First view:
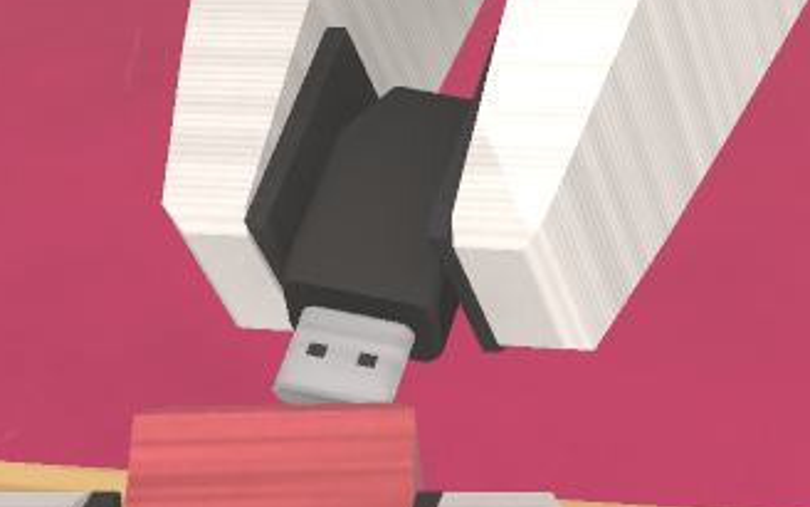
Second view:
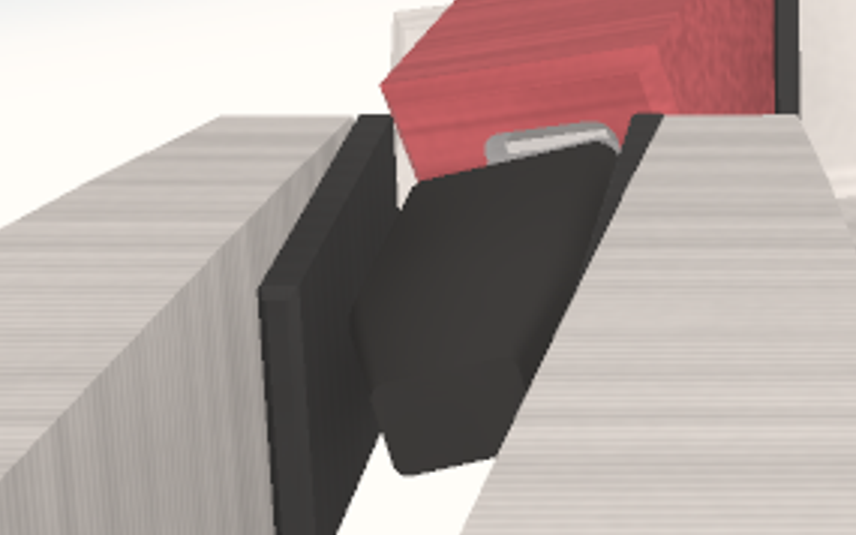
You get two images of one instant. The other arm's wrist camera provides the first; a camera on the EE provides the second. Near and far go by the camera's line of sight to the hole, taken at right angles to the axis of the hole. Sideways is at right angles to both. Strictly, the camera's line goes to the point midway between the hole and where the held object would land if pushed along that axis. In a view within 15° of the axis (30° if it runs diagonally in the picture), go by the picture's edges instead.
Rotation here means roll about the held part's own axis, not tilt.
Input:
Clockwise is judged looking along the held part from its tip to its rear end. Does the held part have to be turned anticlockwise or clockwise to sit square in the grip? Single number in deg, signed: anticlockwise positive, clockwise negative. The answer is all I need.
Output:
13.6
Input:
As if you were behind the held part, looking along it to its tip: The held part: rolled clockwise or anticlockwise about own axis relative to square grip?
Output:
anticlockwise
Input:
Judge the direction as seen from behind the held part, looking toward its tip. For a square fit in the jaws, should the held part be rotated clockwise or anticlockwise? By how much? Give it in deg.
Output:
clockwise, 13.6 degrees
